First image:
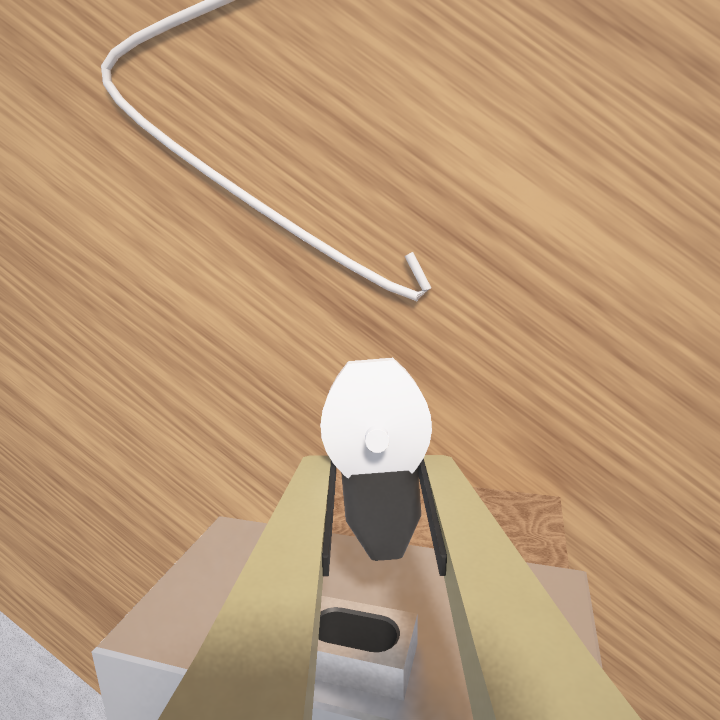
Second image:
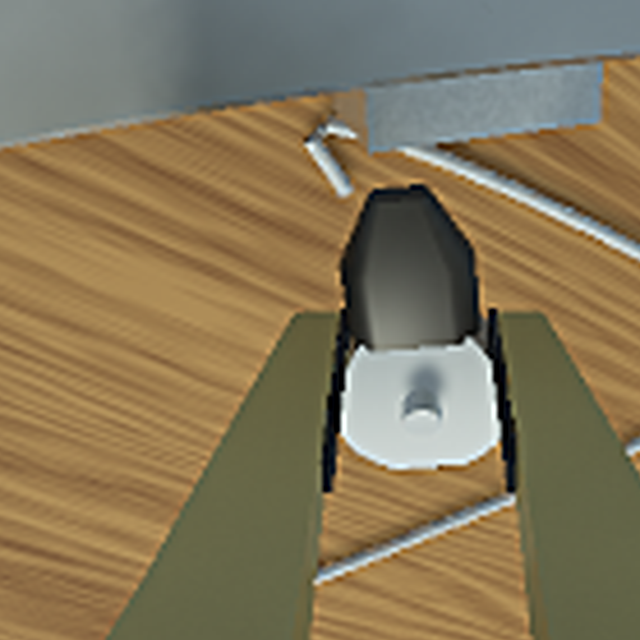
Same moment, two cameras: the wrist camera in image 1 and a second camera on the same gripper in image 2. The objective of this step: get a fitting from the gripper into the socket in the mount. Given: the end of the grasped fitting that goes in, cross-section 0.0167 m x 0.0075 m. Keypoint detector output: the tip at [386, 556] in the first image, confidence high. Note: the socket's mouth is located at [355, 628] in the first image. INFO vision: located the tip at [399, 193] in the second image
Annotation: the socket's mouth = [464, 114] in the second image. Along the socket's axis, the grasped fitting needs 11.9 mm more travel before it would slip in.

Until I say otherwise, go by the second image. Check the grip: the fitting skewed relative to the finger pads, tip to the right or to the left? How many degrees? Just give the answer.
5° left

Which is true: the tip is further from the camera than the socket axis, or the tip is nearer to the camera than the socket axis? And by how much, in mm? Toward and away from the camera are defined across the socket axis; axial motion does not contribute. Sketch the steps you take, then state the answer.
The second image: tip at [399, 193], socket at [464, 114]
The first image: tip at [386, 556], socket at [355, 628]
Let g be the gap along the axis, d the offset away from the second image's camera, and s the offset to the right in the second image
s ≈ -7.4 mm
In the second image it looks 9.0 mm out along the axis: 0.95 g - 0.31 d - 0.01 s = 9.0
In the first image it looks 13.9 mm out along the axis: 0.72 g + 0.69 d + 0.03 s = 13.9
Solving: g = 12.0 mm, d = 8.0 mm
So: 8.0 mm further

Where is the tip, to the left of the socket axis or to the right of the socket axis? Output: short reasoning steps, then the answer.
Tip at [399, 193], socket at [464, 114]
Gap along the axis ≈ 11.9 mm
Pushed straight in, it lands at [393, 95]
Its miss has a component of 69.3 px to the left
Scale that way ≈ 9.33 px/mm
Offset = 69.3 / 9.33 = 7.4 mm
So: left

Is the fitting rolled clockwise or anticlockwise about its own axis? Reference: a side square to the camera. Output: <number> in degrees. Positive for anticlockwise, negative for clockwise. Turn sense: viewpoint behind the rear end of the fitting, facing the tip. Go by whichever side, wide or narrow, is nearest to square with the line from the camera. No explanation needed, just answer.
+3

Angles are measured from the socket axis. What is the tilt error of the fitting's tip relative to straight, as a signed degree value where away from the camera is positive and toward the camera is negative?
-10°

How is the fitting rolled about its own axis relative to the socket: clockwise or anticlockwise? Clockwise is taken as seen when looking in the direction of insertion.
anticlockwise

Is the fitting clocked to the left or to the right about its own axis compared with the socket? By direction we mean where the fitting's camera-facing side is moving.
left

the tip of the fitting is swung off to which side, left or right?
left

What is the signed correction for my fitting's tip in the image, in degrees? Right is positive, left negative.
3°
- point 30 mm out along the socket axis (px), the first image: [349, 505]
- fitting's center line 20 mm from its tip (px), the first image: [379, 469]
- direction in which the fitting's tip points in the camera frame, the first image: [0.08, 0.99, 0.13]
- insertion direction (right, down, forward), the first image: [0.03, 0.96, 0.29]
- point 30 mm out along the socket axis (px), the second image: [469, 360]
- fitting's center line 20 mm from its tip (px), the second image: [415, 326]
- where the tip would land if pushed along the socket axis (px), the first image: [387, 600]
